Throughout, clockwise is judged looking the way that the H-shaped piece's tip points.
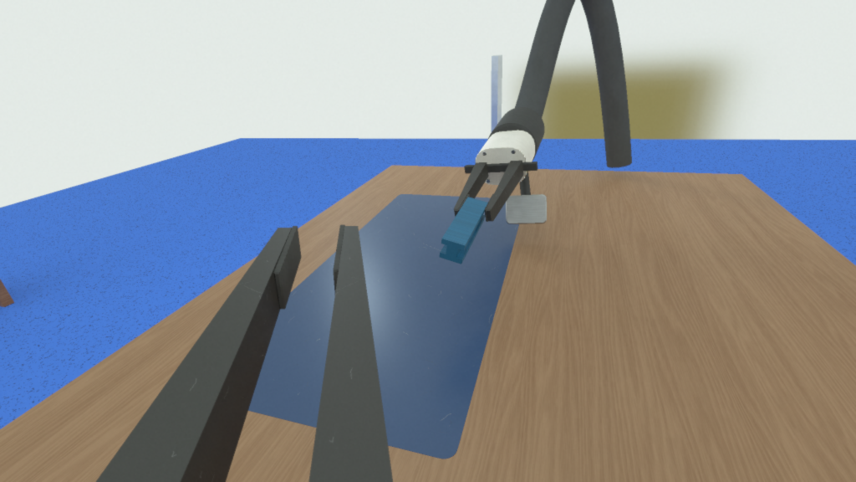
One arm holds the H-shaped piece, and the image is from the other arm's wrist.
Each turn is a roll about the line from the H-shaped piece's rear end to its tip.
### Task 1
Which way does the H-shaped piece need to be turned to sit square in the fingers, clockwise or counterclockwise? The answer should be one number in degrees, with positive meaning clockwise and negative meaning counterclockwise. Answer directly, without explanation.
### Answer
+18
